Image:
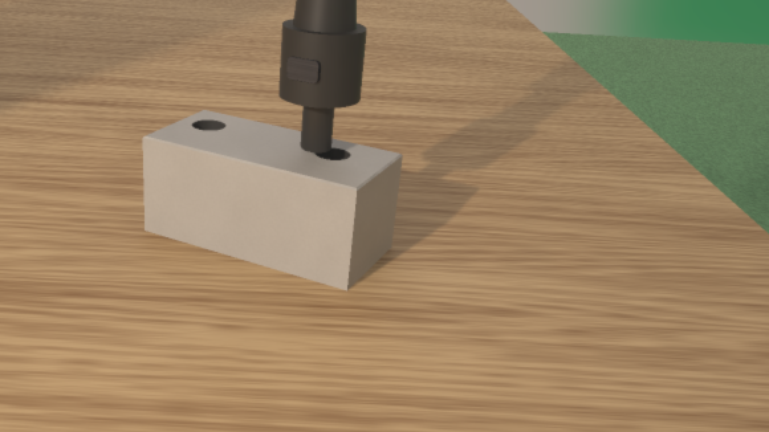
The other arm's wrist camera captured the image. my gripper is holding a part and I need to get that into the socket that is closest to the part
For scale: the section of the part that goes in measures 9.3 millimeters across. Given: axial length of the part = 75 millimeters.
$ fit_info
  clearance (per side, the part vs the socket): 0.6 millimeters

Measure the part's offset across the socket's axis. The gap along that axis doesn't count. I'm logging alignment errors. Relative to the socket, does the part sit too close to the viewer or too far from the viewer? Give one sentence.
It sits too close to the viewer.
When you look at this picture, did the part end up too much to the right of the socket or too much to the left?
left
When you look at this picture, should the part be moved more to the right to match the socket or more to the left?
right
